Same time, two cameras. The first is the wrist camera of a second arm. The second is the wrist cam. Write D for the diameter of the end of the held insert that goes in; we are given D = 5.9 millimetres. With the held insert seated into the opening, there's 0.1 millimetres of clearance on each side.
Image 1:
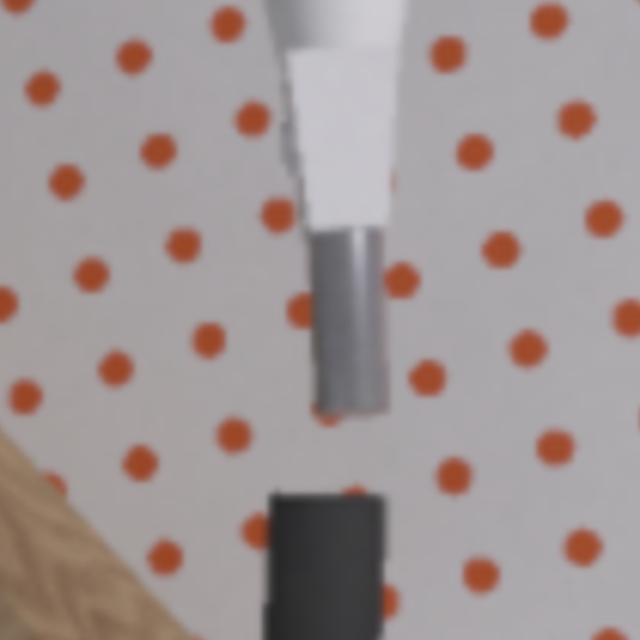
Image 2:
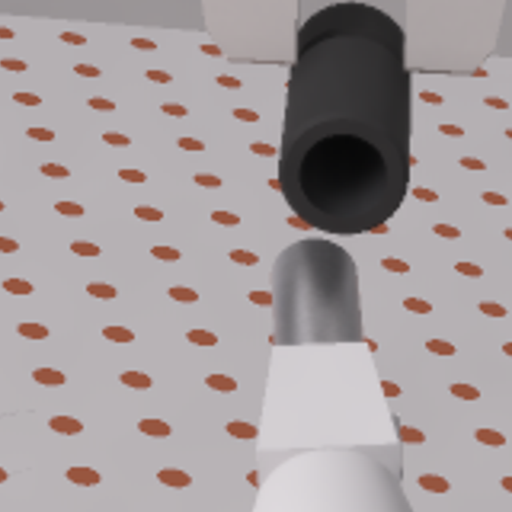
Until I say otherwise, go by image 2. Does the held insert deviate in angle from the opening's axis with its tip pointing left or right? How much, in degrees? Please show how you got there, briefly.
Tip at (314, 274)
20 mm back along its center line: (325, 440)
If it were straight, that would be at (302, 410)
The difference has a component of 25.8 px right
At about 15.95 px/mm, that's 25.8 / 15.95 = 1.6 mm
Its rear end leans asin(1.6 / 20) = 5° that way, so its tip points left
So: left, 5 degrees
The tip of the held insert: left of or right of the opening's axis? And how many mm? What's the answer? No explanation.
left, 1.5 mm
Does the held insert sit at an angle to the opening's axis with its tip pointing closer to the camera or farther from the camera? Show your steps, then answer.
Tip at (314, 274)
20 mm back along its center line: (325, 440)
If it were straight, that would be at (302, 410)
The difference has a component of 28.7 px farther from the camera
At about 14.1 px/mm, that's 28.7 / 14.1 = 2.0 mm
Its rear end leans asin(2.0 / 20) = 6° that way, so its tip points closer to the camera
So: closer
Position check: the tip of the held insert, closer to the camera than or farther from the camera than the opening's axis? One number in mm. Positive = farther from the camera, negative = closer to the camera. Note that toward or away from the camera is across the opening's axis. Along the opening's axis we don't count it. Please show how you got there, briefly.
Image 2: tip at (314, 274), opening at (343, 176)
Image 1: tip at (352, 413), opening at (327, 493)
Let g be the gap along the axis, d the offset away from image 2's camera, and s the offset to the right in image 2
s ≈ -1.5 mm
In image 2 it looks 6.8 mm out along the axis: 0.39 g + 0.92 d + 0.01 s = 6.8
In image 1 it looks 6.4 mm out along the axis: 1.0 g - 0.01 d = 6.4
Solving: g = 6.4 mm, d = 4.7 mm
So: 4.7
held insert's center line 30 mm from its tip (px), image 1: (337, 36)
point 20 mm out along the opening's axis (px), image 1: (337, 230)
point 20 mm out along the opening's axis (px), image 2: (334, 301)
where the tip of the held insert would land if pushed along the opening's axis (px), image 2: (317, 235)
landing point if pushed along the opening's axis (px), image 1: (349, 494)
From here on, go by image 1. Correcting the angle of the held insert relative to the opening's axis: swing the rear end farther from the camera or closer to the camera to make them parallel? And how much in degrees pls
closer, 6 degrees
